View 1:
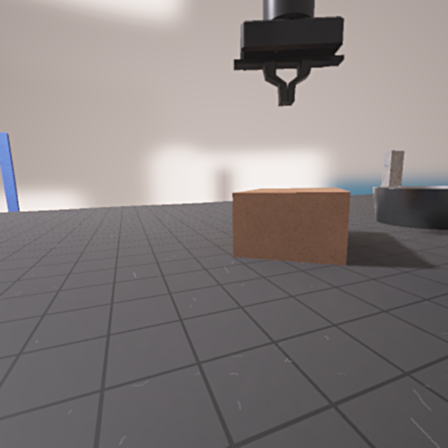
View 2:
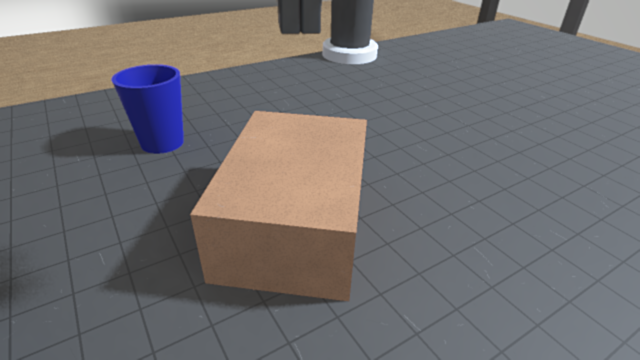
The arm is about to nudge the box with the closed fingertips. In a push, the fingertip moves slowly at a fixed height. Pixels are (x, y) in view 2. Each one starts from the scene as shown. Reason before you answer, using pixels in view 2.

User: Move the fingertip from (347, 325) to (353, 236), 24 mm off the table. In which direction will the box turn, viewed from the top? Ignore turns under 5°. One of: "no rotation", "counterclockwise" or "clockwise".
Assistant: Center of mass: (295, 192)
Looking along the push, its line passes 47 mm right of the center of mass.
Pushing on the right turns it counterclockwise.
Answer: counterclockwise

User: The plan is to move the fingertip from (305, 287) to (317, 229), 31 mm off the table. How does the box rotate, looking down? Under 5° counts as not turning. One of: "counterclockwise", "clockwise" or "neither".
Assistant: Center of mass: (295, 192)
Looking along the push, its line passes 23 mm right of the center of mass.
Pushing on the right turns it counterclockwise.
Answer: counterclockwise
